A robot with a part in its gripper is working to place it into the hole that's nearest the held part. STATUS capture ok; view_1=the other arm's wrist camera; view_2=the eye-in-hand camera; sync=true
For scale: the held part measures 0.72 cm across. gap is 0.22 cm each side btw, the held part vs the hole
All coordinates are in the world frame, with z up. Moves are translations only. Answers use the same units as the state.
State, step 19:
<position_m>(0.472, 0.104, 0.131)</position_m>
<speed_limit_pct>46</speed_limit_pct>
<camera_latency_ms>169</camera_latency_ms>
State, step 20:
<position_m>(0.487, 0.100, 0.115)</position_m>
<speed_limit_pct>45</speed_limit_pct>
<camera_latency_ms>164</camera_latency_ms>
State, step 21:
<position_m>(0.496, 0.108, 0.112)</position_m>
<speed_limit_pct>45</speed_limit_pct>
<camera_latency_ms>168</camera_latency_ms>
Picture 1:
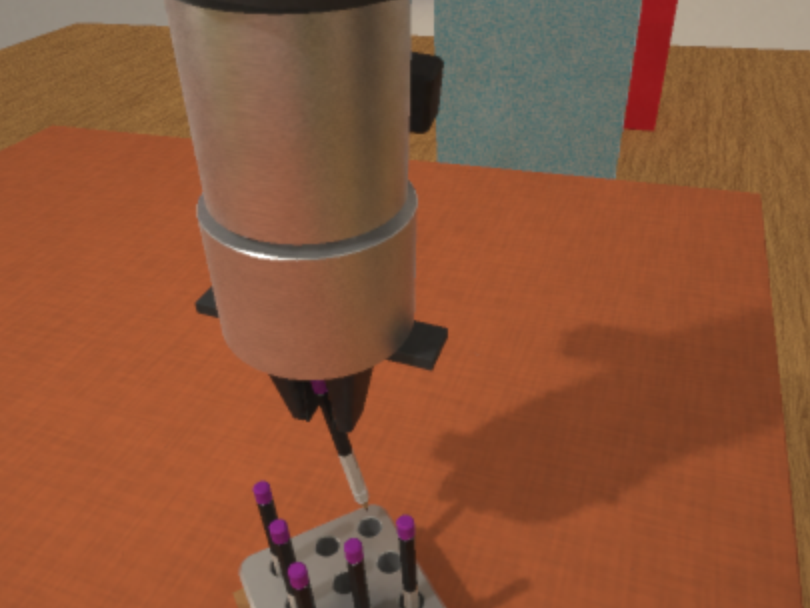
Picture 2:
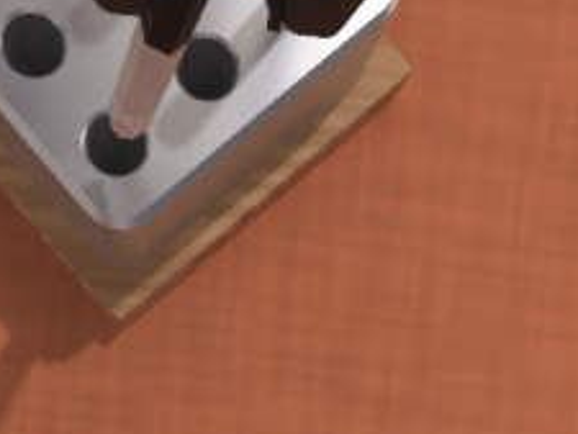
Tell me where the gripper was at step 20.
(0.487, 0.100, 0.115)
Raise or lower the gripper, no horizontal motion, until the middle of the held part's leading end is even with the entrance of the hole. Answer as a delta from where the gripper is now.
(0.000, 0.000, -0.009)
